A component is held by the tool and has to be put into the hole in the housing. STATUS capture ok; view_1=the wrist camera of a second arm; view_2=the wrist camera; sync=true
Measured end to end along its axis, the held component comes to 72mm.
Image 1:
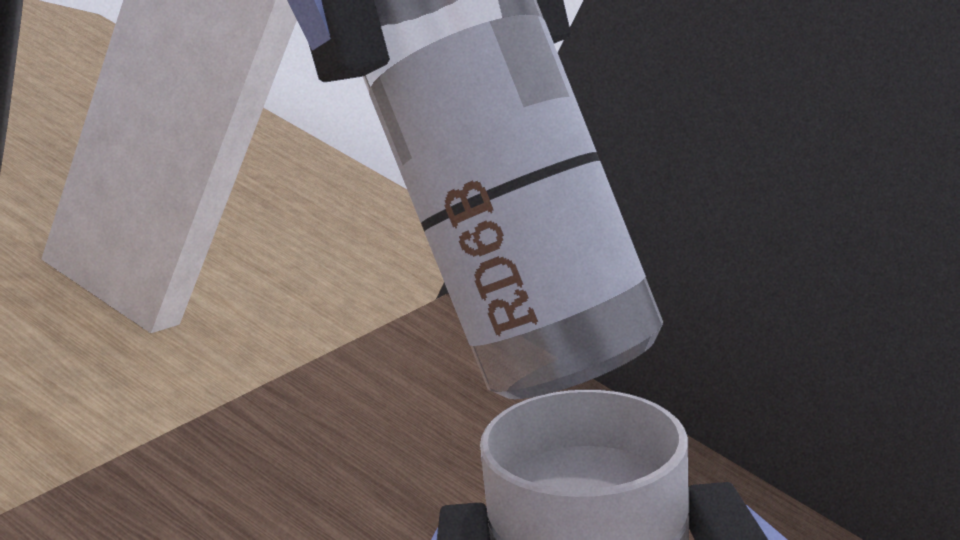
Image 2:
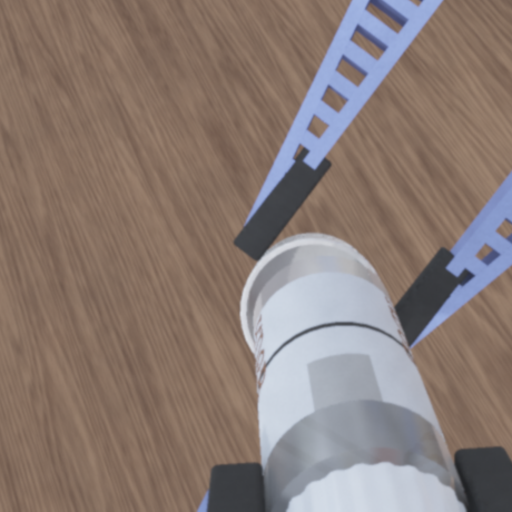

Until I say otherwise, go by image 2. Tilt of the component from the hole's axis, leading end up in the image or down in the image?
Up
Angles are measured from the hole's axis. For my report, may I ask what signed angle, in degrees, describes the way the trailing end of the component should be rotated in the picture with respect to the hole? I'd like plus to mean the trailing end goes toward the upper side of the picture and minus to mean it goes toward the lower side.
+21°
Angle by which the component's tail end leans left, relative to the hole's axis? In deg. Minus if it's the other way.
-5
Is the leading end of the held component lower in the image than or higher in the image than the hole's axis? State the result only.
Higher
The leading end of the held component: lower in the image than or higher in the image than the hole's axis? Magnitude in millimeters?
Higher, 2 mm
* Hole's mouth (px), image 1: x=581, y=434
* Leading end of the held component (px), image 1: x=578, y=365
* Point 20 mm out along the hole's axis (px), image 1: x=573, y=312
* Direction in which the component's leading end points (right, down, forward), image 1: [0.37, 0.93, 0.02]
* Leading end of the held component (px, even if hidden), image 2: x=321, y=313
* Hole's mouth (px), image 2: x=314, y=312
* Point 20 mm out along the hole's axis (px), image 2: x=316, y=327
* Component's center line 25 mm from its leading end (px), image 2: x=337, y=387
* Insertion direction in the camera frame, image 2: [0.04, -0.02, 1.00]
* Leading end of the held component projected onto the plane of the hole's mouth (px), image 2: x=319, y=304
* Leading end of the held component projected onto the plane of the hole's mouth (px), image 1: x=583, y=441
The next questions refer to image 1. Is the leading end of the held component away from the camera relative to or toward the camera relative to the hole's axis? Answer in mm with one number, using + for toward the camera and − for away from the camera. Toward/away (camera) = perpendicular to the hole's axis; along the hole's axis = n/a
+2
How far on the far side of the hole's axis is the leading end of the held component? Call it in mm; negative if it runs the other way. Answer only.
-2
